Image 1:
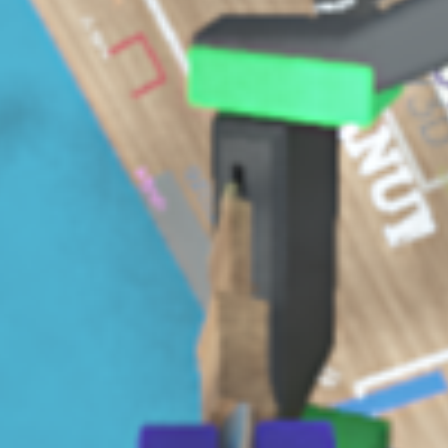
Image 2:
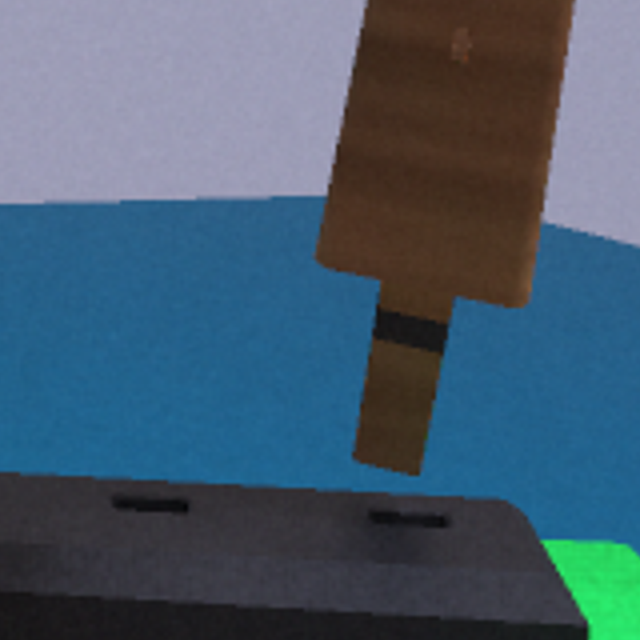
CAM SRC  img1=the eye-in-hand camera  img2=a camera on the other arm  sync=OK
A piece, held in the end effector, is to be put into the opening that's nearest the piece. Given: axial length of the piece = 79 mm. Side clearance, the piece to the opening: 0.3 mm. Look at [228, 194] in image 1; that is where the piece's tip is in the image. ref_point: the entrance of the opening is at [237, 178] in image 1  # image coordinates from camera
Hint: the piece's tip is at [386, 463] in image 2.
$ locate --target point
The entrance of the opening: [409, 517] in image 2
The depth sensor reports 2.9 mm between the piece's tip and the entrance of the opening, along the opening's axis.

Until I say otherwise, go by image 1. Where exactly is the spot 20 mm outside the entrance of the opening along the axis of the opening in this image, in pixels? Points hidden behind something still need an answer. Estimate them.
[196, 236]
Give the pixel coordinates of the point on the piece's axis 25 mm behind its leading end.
[230, 273]
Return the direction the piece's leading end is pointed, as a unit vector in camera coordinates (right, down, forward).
[0.00, -0.55, 0.83]
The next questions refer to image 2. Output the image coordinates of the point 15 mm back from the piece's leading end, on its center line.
[425, 243]
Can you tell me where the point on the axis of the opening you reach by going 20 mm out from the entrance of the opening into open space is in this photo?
[439, 171]
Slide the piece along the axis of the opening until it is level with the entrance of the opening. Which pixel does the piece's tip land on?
[382, 510]
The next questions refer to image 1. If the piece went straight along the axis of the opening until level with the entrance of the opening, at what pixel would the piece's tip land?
[233, 187]
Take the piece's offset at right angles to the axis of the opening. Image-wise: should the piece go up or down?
Up
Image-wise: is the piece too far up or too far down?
Too far down
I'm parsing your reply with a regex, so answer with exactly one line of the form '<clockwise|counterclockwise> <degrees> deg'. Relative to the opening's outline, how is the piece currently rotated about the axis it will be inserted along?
clockwise 16.4 deg
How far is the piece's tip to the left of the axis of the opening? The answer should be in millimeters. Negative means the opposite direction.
0.6
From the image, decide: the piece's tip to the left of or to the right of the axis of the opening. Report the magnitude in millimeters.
0.6 mm left
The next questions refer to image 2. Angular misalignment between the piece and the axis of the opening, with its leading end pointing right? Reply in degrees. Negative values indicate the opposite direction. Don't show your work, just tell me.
-4.2
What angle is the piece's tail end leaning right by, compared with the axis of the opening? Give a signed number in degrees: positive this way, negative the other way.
4.2
